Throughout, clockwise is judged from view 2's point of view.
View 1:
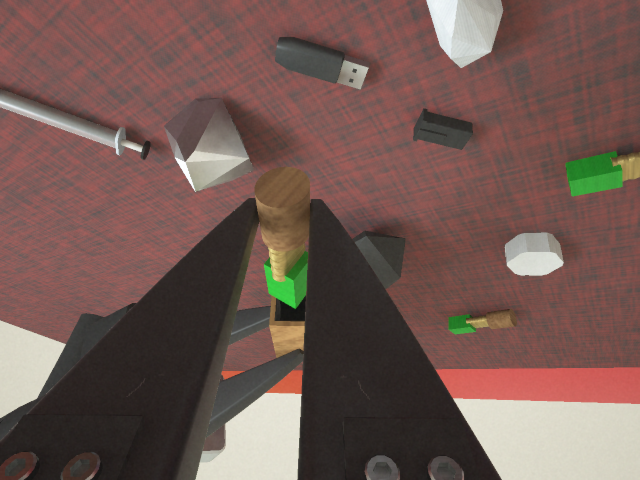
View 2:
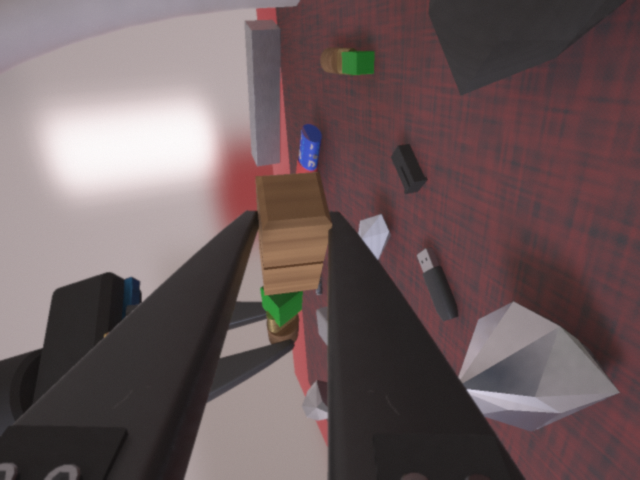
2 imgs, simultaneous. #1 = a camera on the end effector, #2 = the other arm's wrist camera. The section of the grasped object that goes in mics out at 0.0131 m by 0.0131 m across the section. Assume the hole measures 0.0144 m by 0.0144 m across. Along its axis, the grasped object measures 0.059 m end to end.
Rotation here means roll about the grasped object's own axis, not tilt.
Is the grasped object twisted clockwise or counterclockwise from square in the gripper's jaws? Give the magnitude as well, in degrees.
Counterclockwise, 31°
